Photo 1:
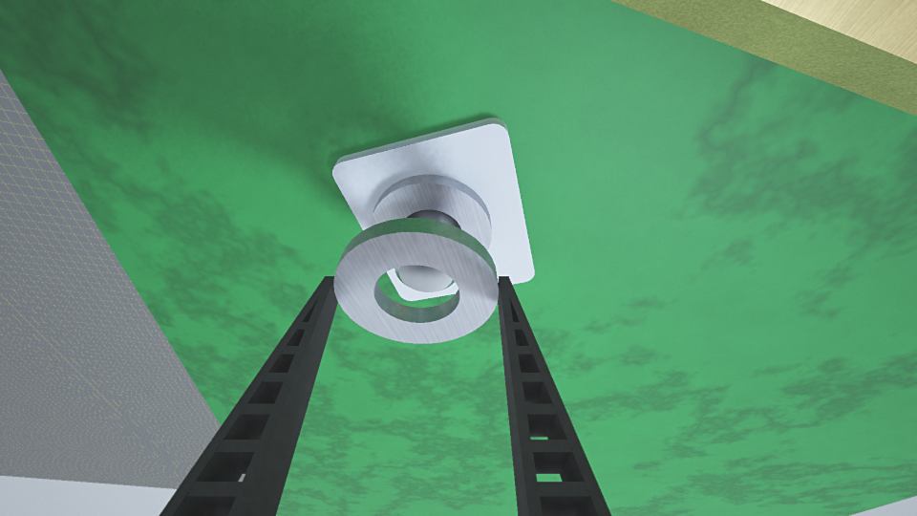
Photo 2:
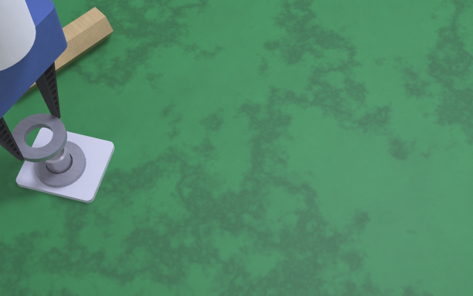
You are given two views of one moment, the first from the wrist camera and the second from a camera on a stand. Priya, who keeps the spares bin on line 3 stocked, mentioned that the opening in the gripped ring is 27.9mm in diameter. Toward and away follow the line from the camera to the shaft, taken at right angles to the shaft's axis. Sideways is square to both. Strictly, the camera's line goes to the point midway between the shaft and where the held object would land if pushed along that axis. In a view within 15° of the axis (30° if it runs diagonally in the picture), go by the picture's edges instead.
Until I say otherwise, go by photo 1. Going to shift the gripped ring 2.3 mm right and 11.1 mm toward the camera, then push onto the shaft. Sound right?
No. That move goes the wrong way. Shift the gripped ring 2.3 mm right and 11.1 mm away from the camera. Then guide it straight on.
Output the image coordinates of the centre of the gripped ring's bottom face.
x=418, y=280
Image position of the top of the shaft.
x=426, y=273
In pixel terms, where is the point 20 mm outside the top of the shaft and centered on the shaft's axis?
x=421, y=314
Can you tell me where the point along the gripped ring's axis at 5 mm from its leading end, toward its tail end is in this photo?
x=417, y=291
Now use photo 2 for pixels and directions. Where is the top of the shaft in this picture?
x=53, y=151
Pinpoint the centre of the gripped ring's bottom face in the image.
x=40, y=139
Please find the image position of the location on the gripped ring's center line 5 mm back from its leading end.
x=39, y=136
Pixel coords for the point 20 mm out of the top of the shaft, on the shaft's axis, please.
x=48, y=141
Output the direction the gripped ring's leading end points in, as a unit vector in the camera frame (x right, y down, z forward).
[-0.02, 0.51, 0.86]
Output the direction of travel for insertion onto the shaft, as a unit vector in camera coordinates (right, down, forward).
[-0.01, 0.49, 0.87]
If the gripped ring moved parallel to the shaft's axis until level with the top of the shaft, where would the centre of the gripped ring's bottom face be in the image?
x=44, y=146
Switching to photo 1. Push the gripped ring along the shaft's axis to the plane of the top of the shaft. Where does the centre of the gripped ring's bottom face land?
x=423, y=252
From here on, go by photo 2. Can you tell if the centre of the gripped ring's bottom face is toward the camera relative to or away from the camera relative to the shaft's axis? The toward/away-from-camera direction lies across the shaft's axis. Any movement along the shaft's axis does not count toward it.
away
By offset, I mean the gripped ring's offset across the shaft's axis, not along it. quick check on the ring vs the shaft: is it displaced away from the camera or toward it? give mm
away from the camera, 9.8 mm
